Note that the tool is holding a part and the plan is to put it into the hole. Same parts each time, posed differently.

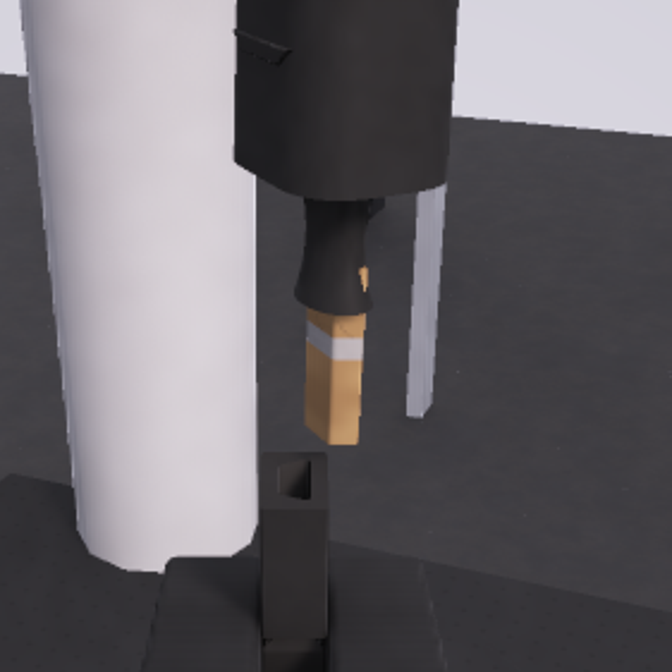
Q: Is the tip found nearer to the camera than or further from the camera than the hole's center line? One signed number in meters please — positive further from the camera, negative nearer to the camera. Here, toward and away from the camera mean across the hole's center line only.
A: 0.003
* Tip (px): [327, 432]
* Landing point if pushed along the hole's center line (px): [327, 463]
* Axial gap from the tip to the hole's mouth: 0.003 m

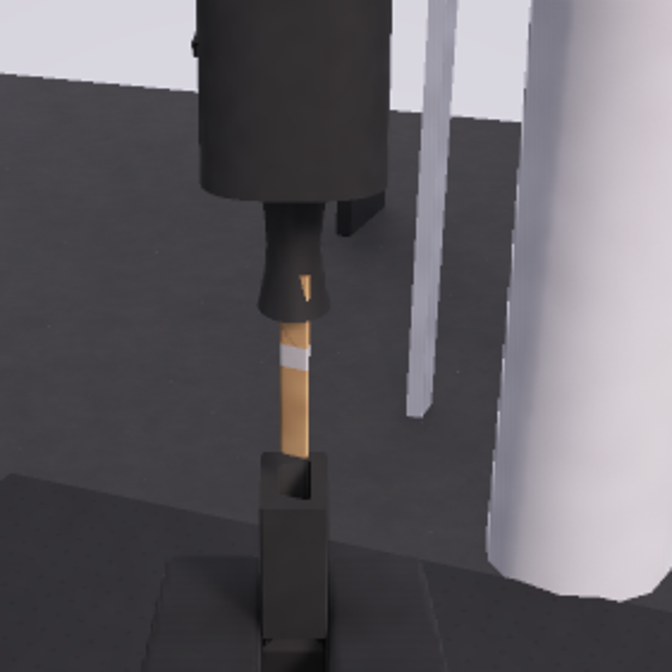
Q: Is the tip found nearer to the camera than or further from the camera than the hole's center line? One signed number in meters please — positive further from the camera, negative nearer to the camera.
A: 0.000
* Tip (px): [294, 440]
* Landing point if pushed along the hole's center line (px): [294, 479]
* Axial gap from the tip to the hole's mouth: 0.003 m

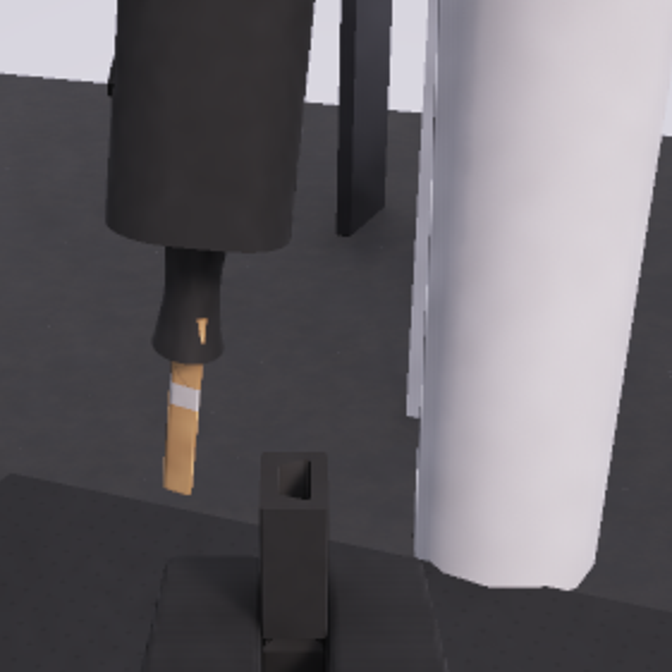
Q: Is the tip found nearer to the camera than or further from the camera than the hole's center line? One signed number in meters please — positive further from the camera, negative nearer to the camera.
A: 0.000
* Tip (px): [177, 476]
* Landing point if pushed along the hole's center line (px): [177, 484]
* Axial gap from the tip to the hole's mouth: 0.001 m

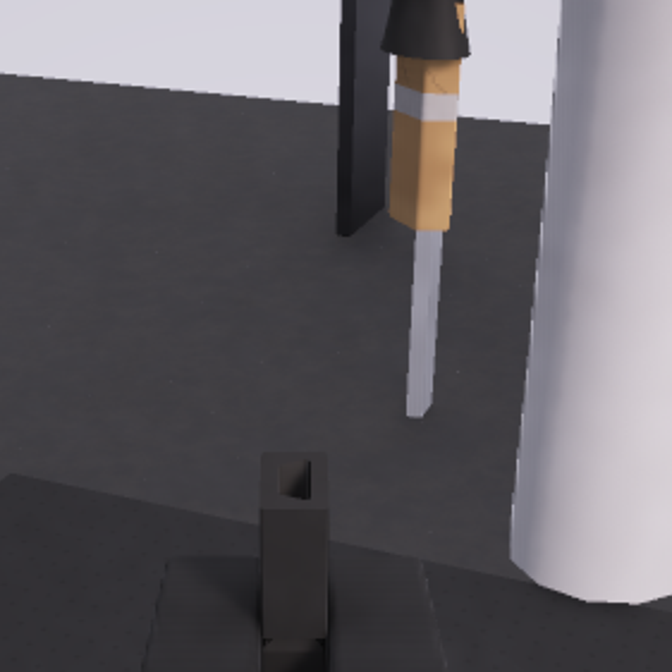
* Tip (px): [415, 221]
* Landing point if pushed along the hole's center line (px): [401, 481]
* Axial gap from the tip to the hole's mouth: 0.020 m

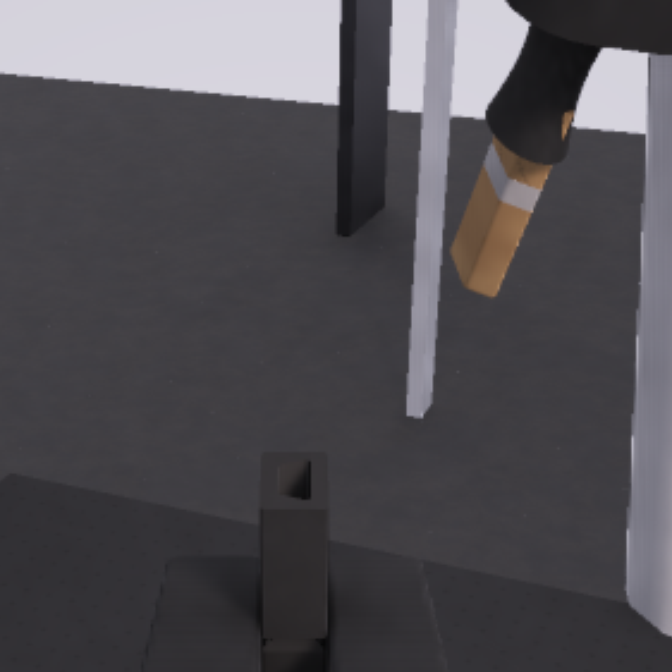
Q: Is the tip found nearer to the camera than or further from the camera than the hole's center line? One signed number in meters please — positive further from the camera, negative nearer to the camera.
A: 0.000
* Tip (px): [470, 270]
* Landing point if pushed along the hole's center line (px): [453, 487]
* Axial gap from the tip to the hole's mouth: 0.017 m

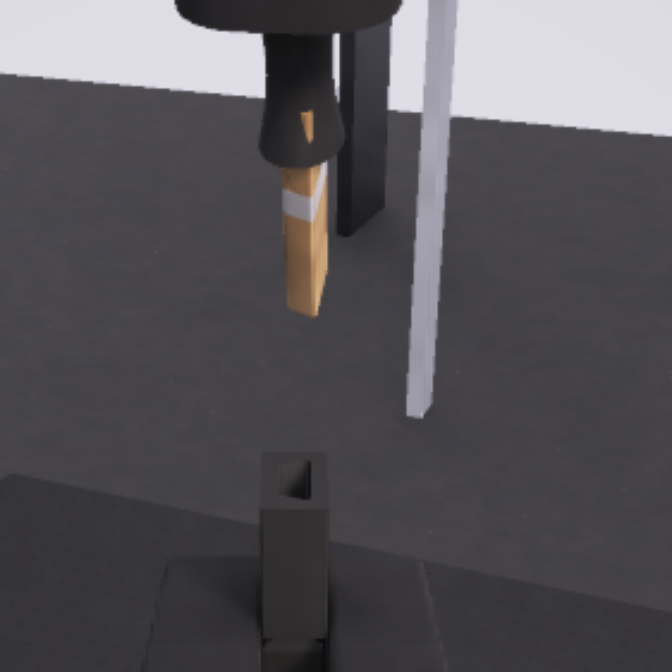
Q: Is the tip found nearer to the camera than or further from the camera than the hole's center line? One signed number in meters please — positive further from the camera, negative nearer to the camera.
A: -0.005
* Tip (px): [306, 292]
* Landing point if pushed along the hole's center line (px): [305, 509]
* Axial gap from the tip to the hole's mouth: 0.017 m

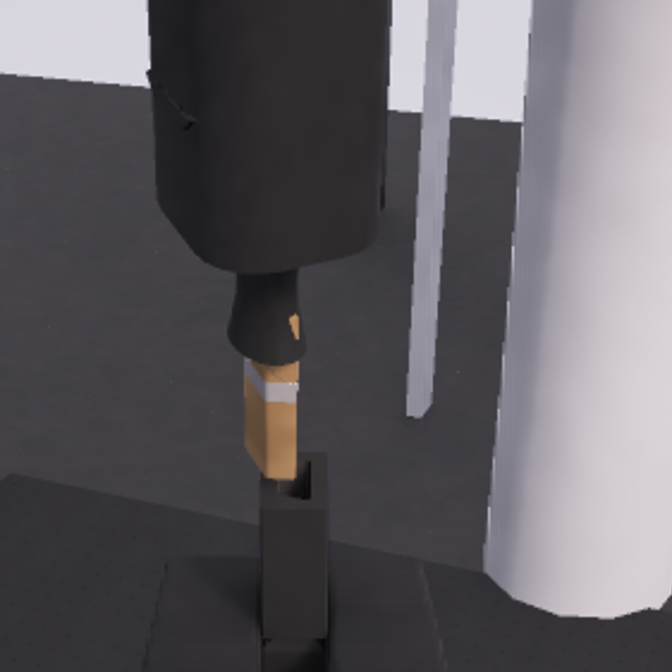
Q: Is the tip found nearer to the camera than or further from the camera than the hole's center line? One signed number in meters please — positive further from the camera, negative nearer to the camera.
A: -0.001
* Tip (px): [267, 460]
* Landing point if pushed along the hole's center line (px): [268, 486]
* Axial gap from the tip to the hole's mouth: 0.002 m
